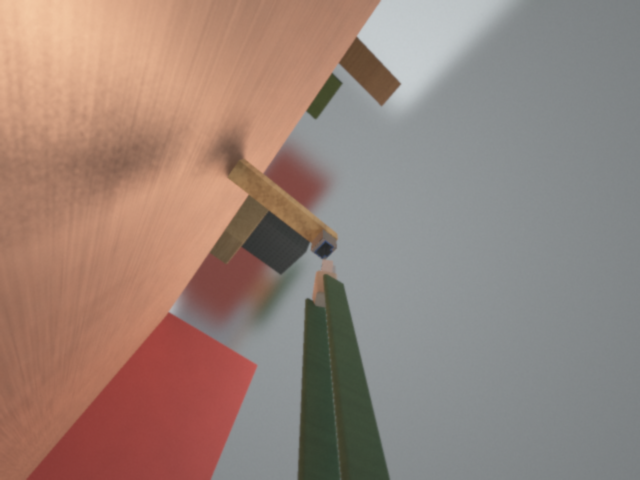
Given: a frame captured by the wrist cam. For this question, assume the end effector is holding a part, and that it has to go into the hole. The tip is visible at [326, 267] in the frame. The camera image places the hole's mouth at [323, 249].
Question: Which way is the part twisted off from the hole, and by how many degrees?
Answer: Counterclockwise, 32°

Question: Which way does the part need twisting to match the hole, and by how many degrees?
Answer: Clockwise, 32°

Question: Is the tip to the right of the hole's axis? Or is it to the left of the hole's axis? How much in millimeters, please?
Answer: 1.9 mm right

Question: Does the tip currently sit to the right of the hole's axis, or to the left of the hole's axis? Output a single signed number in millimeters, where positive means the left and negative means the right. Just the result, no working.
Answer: -1.9

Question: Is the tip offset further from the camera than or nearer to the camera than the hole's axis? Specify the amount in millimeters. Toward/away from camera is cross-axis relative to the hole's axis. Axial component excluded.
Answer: 1.2 mm further

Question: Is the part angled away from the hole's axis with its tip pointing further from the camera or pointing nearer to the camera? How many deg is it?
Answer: 3° nearer

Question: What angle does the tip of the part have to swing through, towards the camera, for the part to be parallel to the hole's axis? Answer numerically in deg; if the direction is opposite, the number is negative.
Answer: -3

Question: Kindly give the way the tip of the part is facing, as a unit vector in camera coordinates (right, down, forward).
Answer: [0.08, -0.43, 0.90]

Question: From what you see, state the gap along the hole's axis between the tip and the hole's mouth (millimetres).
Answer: 24.5

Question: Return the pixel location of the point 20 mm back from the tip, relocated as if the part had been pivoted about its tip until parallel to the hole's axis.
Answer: [326, 284]

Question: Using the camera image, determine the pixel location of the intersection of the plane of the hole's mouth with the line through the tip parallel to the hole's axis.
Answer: [326, 251]
